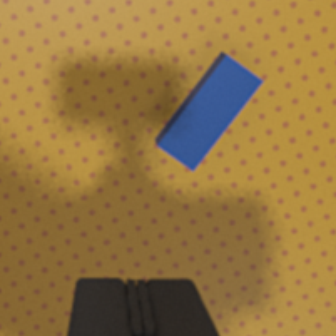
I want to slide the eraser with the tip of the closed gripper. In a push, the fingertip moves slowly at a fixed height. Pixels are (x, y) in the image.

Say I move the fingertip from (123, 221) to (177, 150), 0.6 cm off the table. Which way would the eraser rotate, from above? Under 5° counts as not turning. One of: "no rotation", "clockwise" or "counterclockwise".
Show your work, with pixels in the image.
In the image, it goes mostly up.
The center of mass is at (207, 111).
The push's line passes through the center of mass.
Pushing up, through the center of mass, slides it with almost no turn.
Answer: no rotation
